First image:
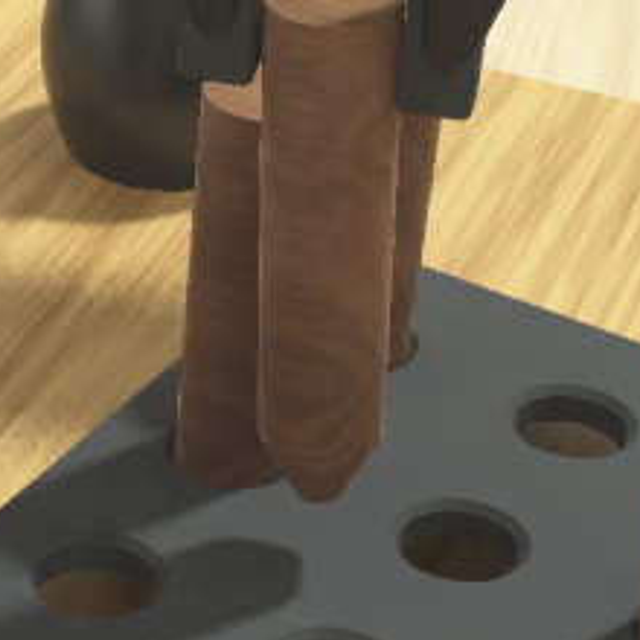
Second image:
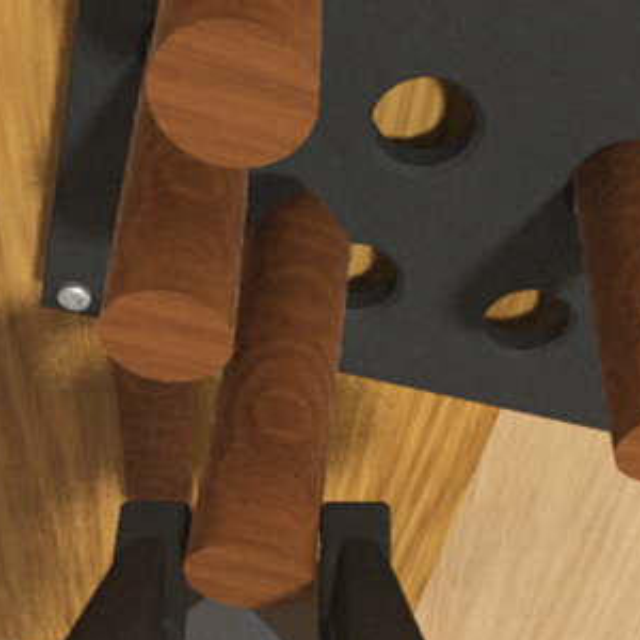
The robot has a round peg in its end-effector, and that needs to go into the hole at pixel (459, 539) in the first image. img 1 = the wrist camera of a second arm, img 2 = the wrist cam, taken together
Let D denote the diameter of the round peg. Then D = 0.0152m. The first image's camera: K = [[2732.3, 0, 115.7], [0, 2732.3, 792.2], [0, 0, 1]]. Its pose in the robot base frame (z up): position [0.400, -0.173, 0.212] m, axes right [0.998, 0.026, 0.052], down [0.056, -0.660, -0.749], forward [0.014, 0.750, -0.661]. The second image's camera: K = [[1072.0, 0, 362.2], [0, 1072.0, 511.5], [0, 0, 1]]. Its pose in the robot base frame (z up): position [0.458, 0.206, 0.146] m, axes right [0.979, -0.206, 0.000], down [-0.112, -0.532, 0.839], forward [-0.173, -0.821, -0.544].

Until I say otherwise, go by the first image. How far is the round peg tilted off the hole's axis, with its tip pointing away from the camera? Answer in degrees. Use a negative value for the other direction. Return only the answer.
-0.3
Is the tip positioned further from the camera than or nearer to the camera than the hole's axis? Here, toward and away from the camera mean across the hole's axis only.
nearer
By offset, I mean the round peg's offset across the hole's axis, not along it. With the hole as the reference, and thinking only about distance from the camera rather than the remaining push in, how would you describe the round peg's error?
Closer to the camera than the target
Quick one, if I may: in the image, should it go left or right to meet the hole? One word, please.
right
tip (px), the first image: (318, 491)
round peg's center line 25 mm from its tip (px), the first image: (324, 311)
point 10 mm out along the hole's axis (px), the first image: (470, 472)
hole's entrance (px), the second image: (424, 129)
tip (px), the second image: (305, 205)
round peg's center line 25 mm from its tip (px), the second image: (286, 331)
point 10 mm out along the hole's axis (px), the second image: (426, 174)
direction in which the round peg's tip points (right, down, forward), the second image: [0.07, -0.84, 0.54]
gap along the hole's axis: 8.3 mm
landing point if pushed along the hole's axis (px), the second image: (306, 168)
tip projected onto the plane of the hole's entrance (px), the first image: (311, 546)
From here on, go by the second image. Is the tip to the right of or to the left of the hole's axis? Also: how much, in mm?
left, 17.6 mm
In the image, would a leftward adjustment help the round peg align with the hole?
No
